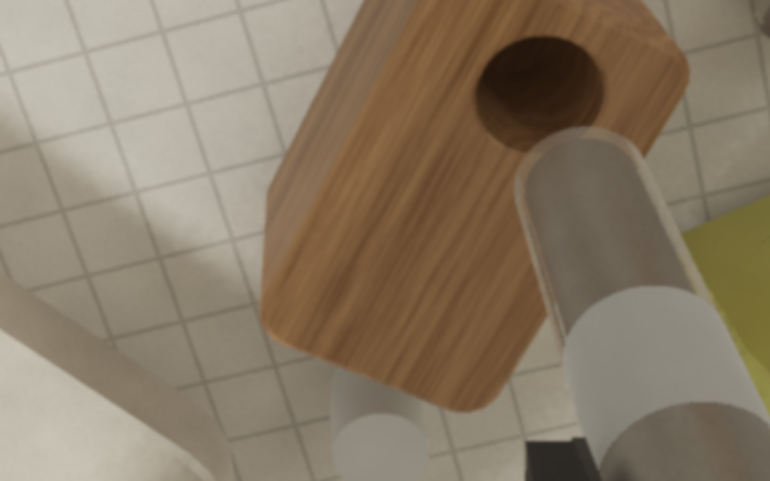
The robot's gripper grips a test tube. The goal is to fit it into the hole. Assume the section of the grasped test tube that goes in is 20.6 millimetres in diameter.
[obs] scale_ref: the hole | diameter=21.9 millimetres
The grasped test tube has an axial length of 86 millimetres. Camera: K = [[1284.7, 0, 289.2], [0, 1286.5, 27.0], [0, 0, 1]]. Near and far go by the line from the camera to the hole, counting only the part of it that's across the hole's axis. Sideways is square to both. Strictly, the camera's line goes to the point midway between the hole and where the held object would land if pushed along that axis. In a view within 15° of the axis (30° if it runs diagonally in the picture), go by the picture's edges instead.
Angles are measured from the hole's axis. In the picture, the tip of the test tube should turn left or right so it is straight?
left
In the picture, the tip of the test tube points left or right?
right
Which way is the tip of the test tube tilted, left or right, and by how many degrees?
Right, 2 degrees
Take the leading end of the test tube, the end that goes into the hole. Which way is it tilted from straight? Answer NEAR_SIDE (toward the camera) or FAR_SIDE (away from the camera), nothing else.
NEAR_SIDE
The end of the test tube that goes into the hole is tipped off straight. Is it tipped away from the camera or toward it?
toward
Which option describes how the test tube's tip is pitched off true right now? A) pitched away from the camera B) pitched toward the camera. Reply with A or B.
B
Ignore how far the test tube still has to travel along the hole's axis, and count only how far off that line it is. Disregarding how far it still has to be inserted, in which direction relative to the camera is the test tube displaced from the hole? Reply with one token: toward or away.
away
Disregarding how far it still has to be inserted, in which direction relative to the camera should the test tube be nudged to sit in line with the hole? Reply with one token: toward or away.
toward
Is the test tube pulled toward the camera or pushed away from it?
pushed
